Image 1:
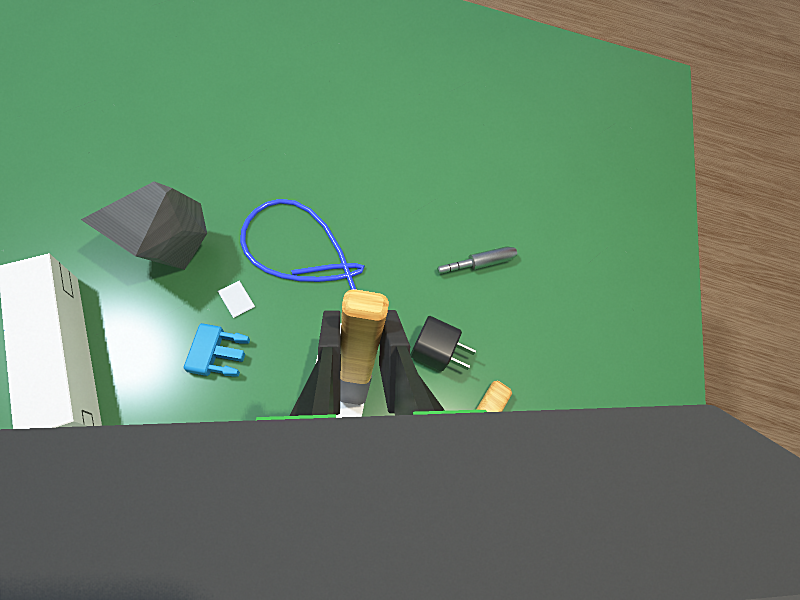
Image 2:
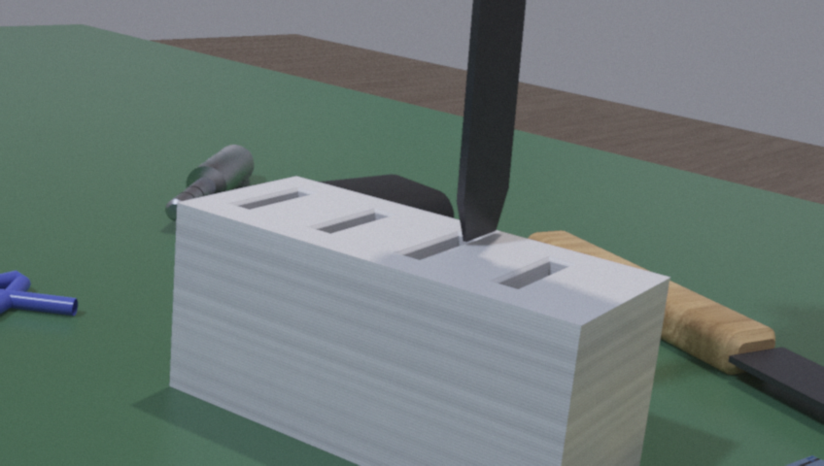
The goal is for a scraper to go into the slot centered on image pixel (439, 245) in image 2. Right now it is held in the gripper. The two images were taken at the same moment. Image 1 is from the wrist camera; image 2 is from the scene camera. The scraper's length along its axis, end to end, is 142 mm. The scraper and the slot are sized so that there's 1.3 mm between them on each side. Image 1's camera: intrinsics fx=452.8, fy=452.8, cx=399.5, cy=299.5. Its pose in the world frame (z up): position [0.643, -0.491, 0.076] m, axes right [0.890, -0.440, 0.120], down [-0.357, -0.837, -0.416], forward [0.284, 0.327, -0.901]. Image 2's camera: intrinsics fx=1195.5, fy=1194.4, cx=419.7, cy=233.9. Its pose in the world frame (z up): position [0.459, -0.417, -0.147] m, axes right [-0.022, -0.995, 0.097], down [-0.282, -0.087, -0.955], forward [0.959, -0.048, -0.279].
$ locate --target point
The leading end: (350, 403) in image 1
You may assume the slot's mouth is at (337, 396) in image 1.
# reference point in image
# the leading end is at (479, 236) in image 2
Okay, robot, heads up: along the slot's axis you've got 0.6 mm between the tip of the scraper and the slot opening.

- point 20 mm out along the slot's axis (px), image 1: (337, 388)
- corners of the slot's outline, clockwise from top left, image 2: (398, 252), (458, 232), (477, 237), (418, 258)
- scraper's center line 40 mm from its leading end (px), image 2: (498, 19)
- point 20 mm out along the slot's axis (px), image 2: (451, 137)
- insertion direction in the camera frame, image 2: [-0.10, 0.96, 0.28]
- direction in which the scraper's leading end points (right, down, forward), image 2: [-0.07, 0.96, 0.26]
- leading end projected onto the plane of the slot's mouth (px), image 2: (479, 239)
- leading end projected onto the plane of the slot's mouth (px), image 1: (350, 403)

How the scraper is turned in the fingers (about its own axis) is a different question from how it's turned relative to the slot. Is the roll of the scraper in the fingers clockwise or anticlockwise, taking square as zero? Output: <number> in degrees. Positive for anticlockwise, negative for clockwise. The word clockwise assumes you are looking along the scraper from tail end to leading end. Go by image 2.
-10

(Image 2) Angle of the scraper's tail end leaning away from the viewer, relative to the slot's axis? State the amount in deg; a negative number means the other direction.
+1

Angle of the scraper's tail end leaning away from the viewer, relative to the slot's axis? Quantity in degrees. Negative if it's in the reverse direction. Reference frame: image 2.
+1

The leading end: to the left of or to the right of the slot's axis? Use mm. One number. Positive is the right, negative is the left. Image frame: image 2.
+7

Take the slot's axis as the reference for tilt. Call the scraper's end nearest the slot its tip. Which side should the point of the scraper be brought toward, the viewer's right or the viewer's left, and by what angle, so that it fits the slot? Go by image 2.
The viewer's left, 2°

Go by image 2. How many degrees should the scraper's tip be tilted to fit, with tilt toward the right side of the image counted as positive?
-2°

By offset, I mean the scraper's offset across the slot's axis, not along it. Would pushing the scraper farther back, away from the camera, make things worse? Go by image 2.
Yes

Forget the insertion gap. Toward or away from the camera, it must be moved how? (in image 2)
Toward the camera

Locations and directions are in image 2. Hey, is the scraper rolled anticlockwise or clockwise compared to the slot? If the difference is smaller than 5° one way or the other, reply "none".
none

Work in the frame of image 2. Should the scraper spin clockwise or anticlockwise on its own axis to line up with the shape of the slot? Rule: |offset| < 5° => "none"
none

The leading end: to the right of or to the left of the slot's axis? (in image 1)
right
